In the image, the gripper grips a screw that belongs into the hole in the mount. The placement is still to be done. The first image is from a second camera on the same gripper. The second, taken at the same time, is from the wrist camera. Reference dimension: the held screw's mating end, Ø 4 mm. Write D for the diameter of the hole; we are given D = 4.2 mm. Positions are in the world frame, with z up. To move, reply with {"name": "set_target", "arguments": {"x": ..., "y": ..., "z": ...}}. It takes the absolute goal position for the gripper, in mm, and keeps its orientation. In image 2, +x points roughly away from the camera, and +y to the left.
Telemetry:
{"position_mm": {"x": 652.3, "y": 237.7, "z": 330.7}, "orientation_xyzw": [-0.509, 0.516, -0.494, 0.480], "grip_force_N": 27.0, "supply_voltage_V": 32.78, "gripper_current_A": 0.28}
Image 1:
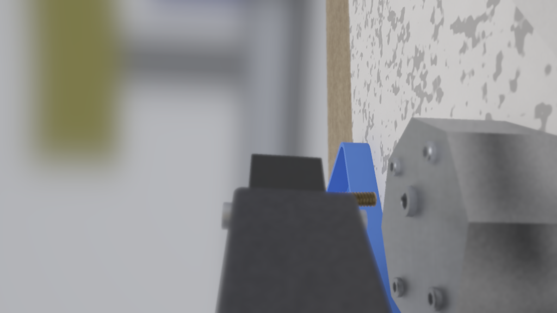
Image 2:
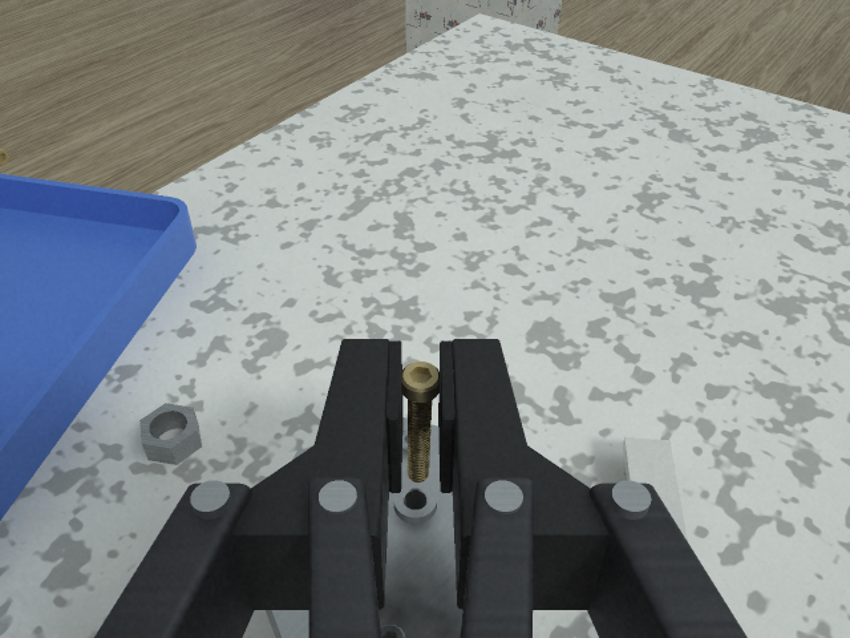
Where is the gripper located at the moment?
{"x": 652.3, "y": 237.7, "z": 330.7}
